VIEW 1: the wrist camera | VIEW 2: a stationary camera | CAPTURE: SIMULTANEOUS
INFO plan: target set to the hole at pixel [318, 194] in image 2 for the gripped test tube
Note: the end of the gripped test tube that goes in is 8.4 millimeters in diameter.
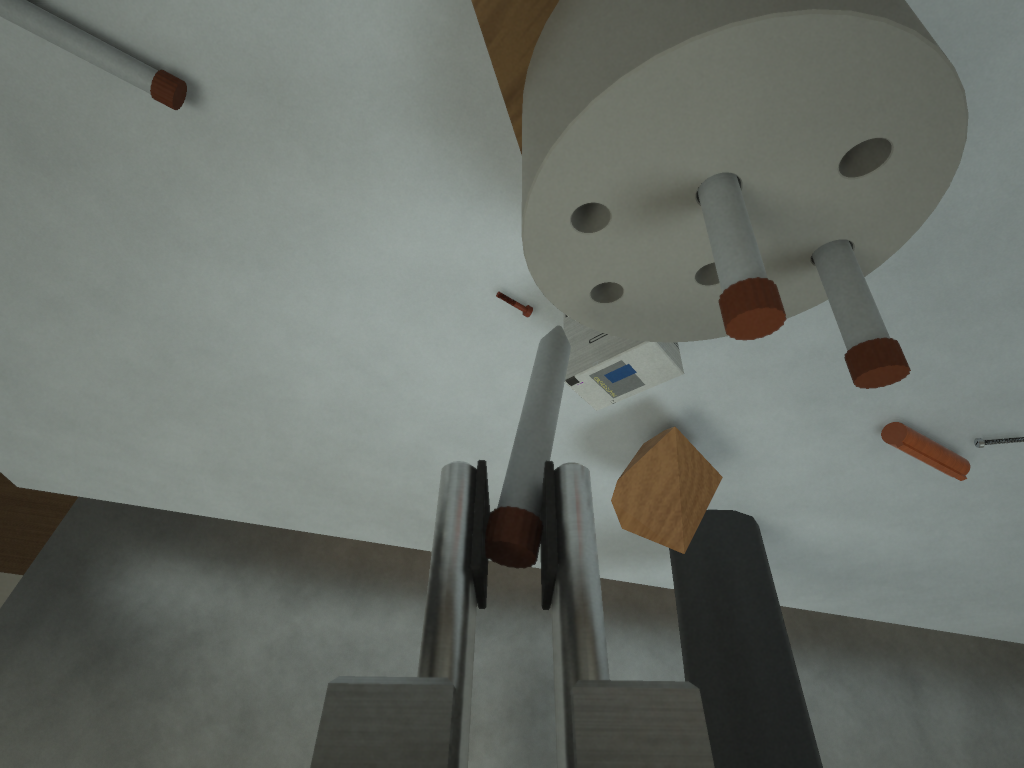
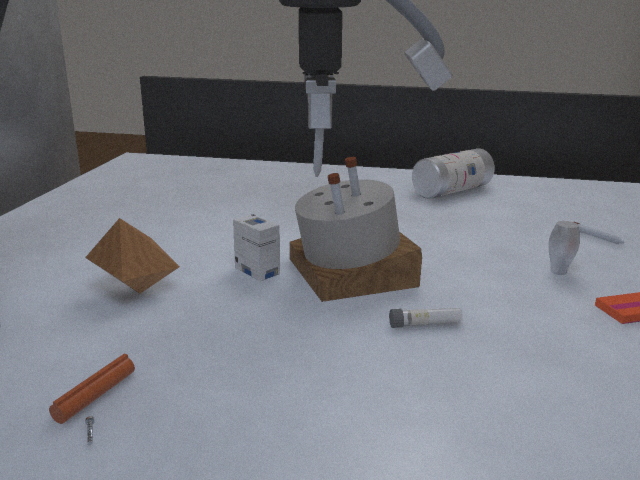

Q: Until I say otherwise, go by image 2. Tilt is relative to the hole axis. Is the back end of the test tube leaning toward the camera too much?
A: No
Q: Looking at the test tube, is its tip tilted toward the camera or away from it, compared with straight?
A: toward
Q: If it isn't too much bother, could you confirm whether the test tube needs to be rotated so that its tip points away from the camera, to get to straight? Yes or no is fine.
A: Yes
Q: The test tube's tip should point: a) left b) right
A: b
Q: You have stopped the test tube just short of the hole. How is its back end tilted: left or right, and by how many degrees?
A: Right, 14°
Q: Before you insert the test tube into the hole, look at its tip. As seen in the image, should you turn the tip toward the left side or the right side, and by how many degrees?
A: The right side, 14 degrees
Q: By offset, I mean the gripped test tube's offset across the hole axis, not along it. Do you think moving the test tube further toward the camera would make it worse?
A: No
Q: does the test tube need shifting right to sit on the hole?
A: no
